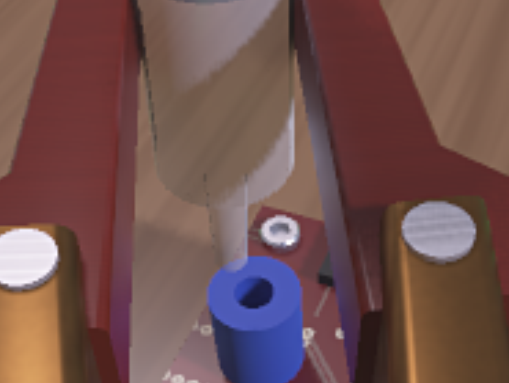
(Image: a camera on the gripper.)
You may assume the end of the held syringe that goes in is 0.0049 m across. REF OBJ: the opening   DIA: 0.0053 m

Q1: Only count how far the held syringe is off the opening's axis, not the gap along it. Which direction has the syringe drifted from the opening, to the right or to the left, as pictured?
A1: It has drifted to the left.
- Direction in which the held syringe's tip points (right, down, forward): [0.06, 0.82, 0.57]
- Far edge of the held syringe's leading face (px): [229, 246]

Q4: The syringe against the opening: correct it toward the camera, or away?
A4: away

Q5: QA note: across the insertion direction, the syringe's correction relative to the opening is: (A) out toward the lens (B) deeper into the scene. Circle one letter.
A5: B
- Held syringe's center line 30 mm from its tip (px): [218, 68]
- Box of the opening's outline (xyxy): [233, 276, 273, 308]
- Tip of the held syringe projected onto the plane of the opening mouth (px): [237, 309]
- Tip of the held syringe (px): [230, 259]
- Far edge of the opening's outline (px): [251, 276]

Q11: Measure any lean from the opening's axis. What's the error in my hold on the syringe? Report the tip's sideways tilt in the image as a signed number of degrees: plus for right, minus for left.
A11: -3°
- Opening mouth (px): [253, 292]
